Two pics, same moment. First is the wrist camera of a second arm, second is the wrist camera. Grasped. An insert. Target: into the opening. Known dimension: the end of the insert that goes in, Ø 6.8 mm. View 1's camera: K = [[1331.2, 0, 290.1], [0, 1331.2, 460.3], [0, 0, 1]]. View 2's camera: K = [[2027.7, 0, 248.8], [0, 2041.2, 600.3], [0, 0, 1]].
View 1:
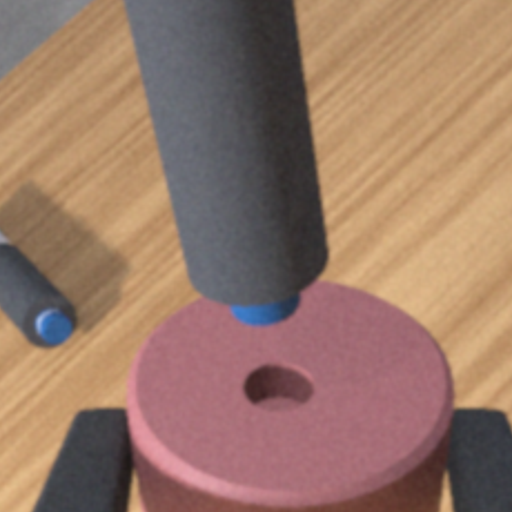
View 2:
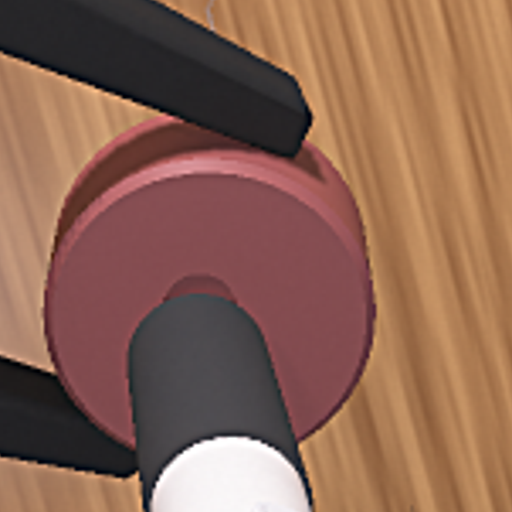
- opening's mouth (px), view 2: (199,308)
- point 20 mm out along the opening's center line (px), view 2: (197,397)
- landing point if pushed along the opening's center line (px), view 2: (195,294)
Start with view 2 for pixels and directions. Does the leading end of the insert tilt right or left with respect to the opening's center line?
left
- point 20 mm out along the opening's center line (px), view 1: (277,226)
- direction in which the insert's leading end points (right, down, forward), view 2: [-0.09, -0.43, 0.90]
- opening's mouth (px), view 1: (278,386)
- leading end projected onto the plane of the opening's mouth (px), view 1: (267,393)
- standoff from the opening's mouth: 11.6 mm
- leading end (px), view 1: (266,304)
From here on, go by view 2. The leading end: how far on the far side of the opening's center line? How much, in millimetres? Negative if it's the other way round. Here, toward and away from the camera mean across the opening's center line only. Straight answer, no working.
-1.4
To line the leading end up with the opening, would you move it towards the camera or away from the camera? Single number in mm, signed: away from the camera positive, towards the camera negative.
1.4
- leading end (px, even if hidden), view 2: (193,344)
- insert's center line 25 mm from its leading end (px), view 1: (221,63)
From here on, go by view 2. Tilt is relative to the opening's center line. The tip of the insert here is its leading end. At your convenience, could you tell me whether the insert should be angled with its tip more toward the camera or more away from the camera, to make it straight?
Toward
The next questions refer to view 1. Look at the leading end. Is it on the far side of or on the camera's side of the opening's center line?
camera's side
